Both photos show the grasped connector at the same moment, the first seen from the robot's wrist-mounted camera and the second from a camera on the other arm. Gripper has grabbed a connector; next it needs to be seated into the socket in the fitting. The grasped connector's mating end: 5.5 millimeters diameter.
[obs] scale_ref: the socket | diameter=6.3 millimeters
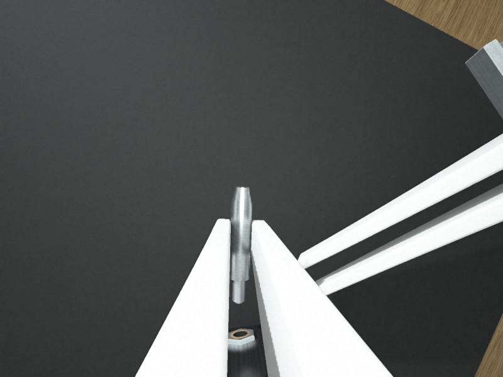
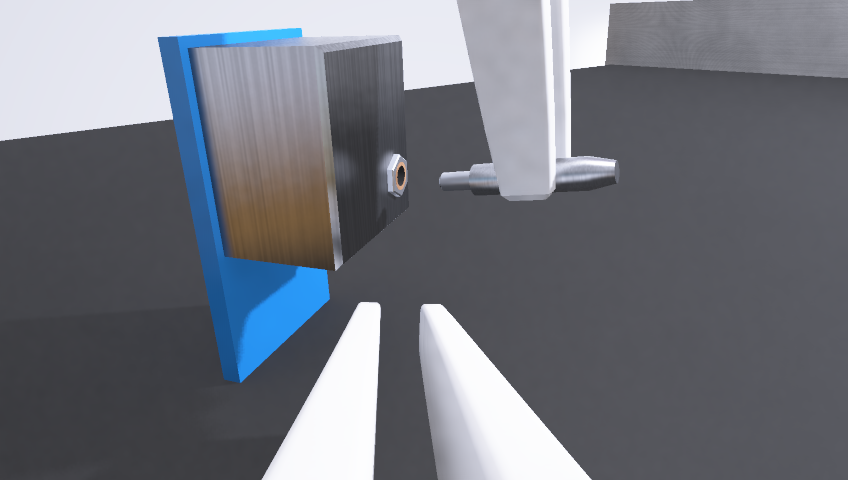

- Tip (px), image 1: [238, 301]
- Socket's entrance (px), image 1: [240, 334]
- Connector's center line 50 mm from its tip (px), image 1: [242, 187]
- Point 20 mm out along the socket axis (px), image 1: [234, 287]
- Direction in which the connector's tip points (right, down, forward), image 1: [-0.04, 0.99, 0.11]
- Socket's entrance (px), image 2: [400, 175]
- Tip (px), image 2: [442, 182]
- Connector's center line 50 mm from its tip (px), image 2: [616, 171]
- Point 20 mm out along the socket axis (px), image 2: [464, 180]
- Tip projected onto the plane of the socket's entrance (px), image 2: [400, 179]
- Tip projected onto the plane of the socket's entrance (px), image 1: [242, 333]

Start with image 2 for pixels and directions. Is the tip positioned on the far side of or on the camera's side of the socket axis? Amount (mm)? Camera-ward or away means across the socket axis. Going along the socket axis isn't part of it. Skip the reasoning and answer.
Camera's side, 1 mm

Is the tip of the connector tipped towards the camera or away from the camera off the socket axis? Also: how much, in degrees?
Away, 10.9°

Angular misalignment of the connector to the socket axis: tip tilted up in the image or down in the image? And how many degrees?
Down, 6.4°

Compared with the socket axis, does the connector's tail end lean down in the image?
No

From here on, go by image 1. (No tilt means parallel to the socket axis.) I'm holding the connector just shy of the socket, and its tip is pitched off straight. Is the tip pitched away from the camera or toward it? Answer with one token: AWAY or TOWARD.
AWAY

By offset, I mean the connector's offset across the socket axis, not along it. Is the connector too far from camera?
Yes

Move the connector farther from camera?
No

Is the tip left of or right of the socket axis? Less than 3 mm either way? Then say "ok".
ok
